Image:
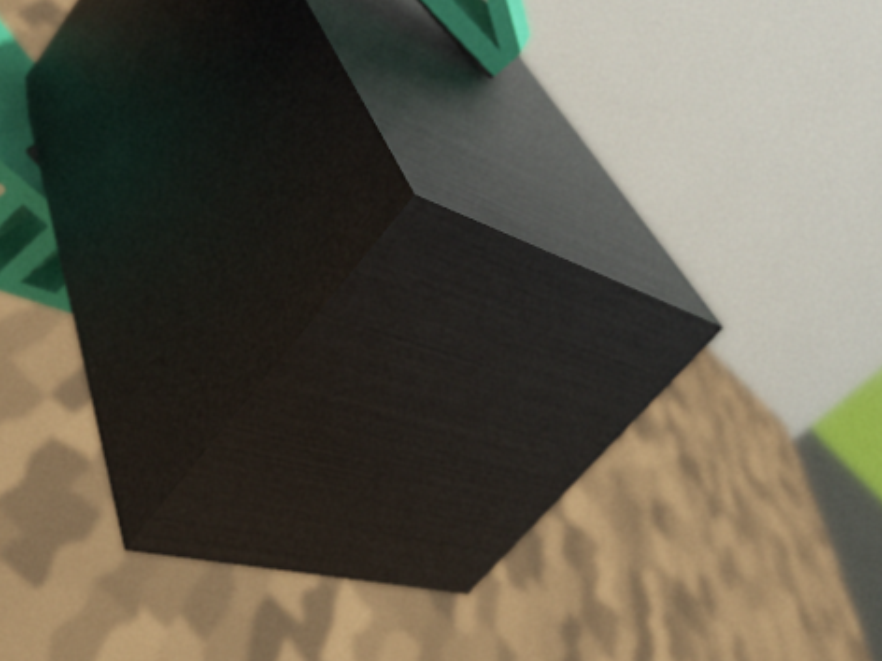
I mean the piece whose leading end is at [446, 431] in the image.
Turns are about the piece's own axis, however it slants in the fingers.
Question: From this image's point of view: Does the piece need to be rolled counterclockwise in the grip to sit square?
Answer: No
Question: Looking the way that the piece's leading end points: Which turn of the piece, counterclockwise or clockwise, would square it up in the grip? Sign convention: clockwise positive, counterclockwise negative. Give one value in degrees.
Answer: -7.3
